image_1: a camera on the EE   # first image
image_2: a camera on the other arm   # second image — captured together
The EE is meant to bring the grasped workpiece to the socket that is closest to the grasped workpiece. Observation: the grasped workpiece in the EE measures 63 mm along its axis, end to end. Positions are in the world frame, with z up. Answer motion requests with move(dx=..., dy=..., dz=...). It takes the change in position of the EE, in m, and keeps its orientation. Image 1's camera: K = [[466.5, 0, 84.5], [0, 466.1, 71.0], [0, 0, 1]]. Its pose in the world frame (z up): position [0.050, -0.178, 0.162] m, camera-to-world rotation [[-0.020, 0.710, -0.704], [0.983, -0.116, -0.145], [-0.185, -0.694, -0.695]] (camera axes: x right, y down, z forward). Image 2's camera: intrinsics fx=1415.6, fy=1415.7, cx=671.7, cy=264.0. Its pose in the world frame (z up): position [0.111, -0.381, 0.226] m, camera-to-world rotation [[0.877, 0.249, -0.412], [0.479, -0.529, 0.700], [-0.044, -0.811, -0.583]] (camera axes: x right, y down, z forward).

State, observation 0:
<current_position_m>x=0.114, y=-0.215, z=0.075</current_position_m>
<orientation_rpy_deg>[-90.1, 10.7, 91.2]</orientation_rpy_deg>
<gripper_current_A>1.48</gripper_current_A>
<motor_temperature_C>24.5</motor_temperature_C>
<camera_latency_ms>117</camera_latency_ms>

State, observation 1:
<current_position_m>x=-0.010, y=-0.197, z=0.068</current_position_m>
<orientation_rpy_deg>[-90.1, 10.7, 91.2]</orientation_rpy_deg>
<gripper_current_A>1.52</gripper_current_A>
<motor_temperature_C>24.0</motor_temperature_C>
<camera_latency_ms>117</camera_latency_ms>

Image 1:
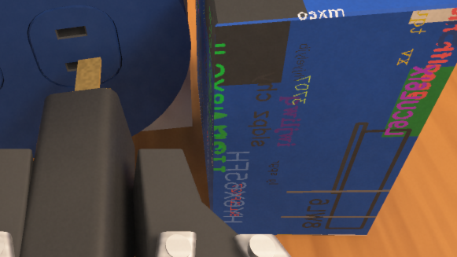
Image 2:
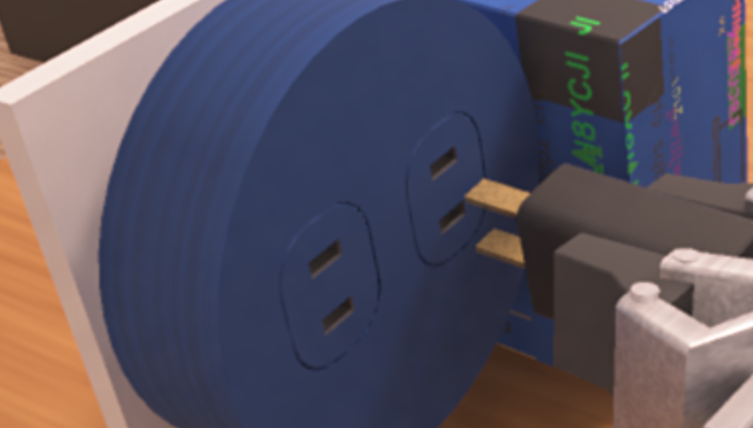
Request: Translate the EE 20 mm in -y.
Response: move(dx=0.000, dy=-0.020, dz=0.000)
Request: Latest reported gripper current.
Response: 1.52 A
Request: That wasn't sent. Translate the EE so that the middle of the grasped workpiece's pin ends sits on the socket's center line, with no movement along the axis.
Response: move(dx=0.000, dy=-0.004, dz=0.008)
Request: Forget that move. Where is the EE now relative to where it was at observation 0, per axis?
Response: x=-0.124, y=0.018, z=-0.007
